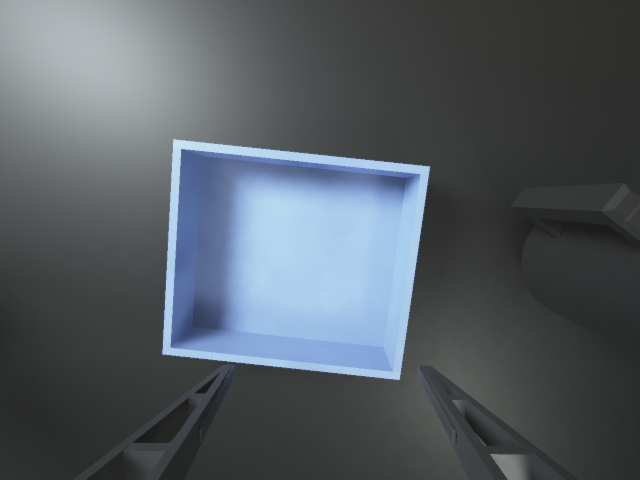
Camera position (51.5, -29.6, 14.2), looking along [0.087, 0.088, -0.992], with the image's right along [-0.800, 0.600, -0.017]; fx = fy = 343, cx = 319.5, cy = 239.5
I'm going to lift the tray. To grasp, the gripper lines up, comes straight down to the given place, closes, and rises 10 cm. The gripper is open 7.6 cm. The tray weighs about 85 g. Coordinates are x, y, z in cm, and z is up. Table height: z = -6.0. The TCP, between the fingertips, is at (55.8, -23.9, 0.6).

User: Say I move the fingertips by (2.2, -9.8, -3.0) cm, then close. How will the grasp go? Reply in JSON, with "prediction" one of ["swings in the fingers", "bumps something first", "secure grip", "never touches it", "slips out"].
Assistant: {"prediction": "never touches it"}

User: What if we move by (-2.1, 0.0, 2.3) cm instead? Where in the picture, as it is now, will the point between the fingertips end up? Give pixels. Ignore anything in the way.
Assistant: (374, 368)

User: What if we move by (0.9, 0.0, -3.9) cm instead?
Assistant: (312, 343)

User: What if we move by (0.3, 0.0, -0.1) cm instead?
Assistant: (320, 372)

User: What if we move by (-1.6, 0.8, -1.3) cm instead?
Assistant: (364, 348)

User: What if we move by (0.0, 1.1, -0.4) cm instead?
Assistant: (341, 385)

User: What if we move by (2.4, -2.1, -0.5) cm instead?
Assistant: (253, 358)
